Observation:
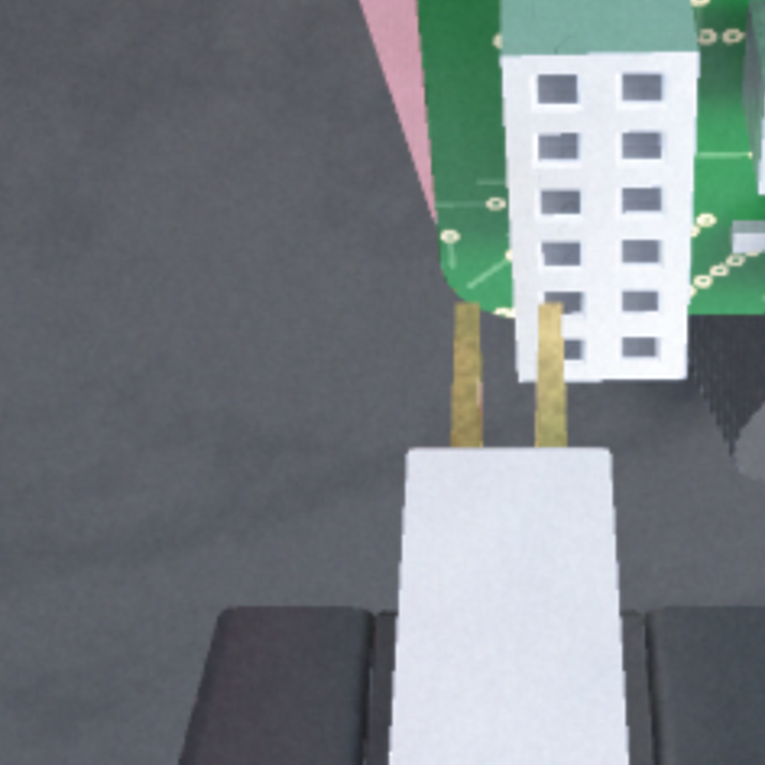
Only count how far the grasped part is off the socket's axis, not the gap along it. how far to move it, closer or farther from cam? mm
closer, 15.3 mm

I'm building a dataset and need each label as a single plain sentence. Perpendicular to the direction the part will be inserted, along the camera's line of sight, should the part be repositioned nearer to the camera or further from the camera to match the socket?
It should be repositioned nearer to the camera.

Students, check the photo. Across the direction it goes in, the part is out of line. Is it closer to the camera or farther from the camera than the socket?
Farther

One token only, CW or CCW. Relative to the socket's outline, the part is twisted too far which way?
CW

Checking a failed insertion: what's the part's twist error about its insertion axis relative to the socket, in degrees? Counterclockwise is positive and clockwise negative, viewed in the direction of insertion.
-2°

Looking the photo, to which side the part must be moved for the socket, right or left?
Right

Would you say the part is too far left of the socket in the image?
Yes
